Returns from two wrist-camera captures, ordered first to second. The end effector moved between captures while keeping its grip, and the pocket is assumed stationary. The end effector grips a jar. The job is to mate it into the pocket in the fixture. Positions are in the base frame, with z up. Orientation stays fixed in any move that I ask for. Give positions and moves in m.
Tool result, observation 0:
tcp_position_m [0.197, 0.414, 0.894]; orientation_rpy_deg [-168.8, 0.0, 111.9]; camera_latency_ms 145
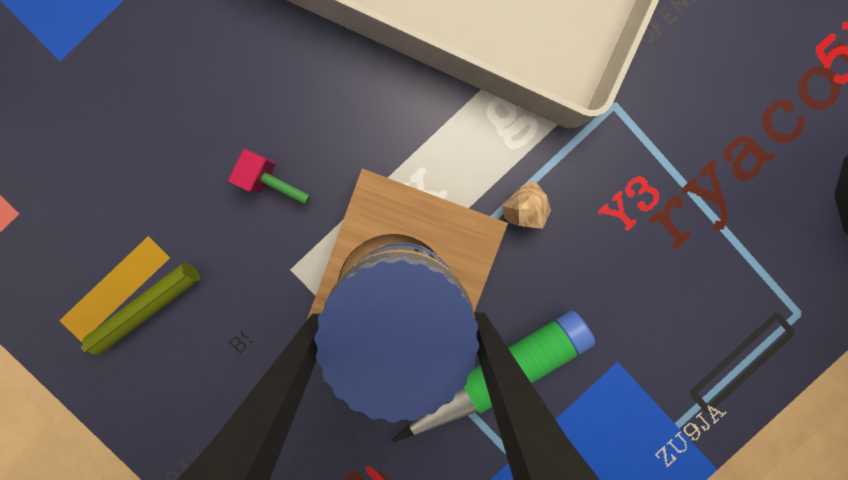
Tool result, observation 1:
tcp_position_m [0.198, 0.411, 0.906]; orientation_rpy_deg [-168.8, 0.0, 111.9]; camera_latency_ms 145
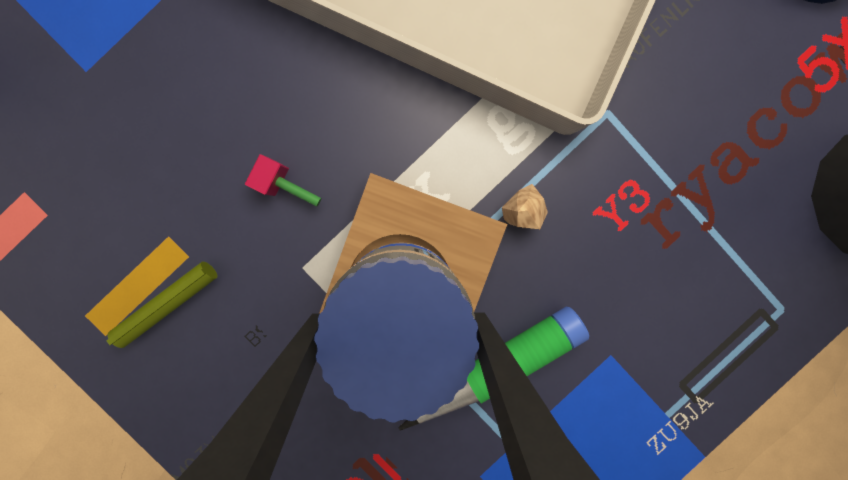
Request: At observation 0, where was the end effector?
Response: [0.197, 0.414, 0.894]

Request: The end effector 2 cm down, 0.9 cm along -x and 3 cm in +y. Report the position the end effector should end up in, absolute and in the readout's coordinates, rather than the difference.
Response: [0.189, 0.441, 0.886]
